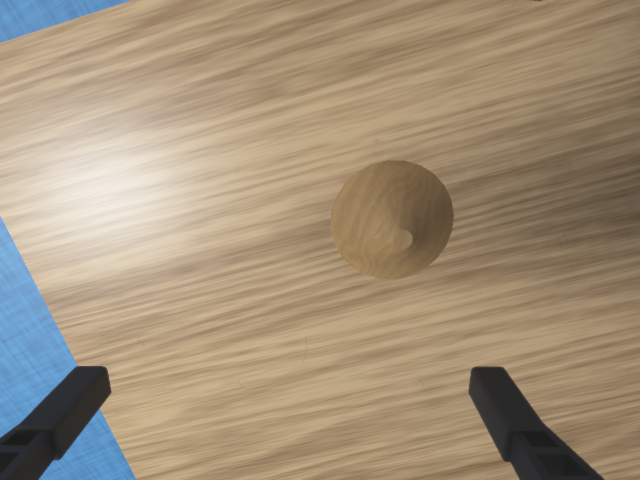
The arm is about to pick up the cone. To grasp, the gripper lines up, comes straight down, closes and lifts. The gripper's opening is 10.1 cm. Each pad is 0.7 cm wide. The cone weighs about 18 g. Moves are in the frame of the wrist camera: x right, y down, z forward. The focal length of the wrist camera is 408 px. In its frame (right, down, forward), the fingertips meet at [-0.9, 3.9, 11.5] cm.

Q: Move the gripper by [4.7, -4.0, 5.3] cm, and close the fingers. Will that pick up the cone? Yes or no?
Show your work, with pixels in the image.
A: Open fingertips: [290, 240] and [537, 239]
Their height above the table: 3.1 cm
Way in: clear.
Between the pads: nothing. They close 0.2 cm short of it.
Answer: No

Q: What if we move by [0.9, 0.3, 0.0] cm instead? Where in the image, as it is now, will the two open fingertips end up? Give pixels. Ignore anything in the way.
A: [142, 391] and [501, 391]

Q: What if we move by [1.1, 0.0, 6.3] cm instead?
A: [208, 330] and [440, 330]

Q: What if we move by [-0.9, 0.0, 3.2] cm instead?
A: [131, 349] and [412, 349]
